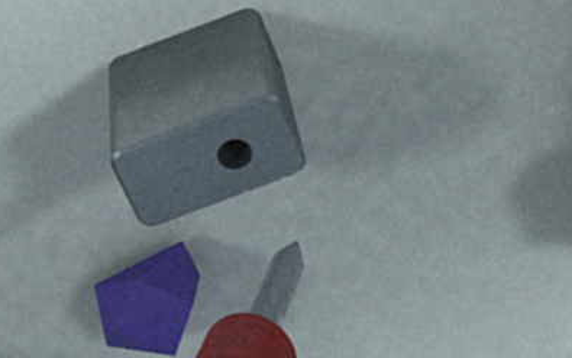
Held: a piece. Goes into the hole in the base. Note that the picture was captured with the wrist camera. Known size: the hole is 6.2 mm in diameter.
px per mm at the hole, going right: 5.7
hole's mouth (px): (234, 154)
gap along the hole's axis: 26.8 mm
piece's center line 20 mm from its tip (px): (272, 302)
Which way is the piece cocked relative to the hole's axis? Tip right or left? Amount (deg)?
16° right
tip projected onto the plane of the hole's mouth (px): (275, 150)
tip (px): (296, 242)
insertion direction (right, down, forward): [-0.07, -0.39, 0.92]
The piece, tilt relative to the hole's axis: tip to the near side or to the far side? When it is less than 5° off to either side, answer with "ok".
far side
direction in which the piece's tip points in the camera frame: [0.25, -0.21, 0.95]
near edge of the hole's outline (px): (231, 139)
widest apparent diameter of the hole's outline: 35 px
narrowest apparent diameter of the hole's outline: 30 px
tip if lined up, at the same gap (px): (251, 246)
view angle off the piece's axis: 27°
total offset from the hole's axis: 7.2 mm
